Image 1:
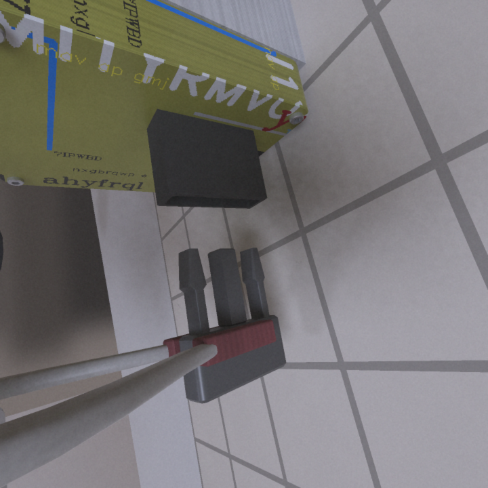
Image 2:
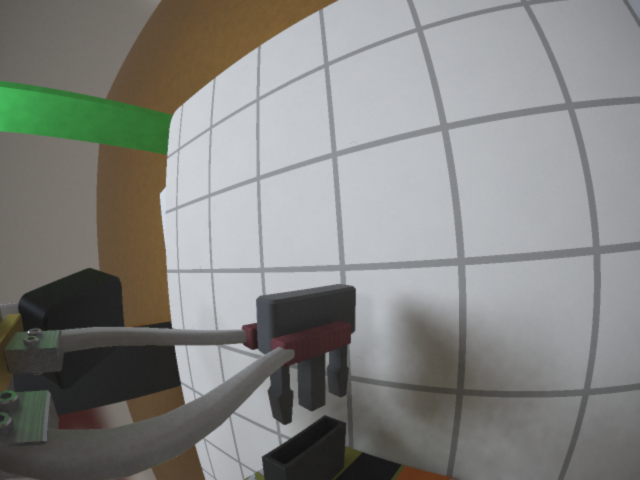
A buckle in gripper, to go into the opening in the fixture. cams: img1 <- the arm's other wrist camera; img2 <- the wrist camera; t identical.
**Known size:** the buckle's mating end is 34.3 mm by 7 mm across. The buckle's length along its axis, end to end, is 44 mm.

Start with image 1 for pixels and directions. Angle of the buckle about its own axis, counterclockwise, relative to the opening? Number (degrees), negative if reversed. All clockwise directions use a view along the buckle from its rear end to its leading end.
-9
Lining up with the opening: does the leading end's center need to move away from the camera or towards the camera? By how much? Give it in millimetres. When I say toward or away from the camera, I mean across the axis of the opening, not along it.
towards, 1.9 mm
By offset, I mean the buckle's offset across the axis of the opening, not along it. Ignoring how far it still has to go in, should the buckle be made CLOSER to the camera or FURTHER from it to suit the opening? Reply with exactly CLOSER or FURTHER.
CLOSER
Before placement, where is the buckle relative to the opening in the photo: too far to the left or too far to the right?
It's too far to the left.
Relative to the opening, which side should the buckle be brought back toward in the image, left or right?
Right
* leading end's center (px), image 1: (221, 250)
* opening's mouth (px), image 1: (215, 202)
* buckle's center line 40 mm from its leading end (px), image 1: (240, 369)
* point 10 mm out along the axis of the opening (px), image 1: (220, 229)
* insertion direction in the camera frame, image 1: [-0.18, -0.97, 0.17]
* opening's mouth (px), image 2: (307, 439)
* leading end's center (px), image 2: (311, 405)
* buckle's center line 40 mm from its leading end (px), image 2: (310, 301)
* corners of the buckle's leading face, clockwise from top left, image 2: (272, 416), (333, 389), (346, 394), (284, 425)
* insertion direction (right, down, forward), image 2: [0.00, 1.00, -0.01]
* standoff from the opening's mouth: 17.1 mm
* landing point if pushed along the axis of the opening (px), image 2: (312, 440)
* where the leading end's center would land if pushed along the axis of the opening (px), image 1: (213, 204)
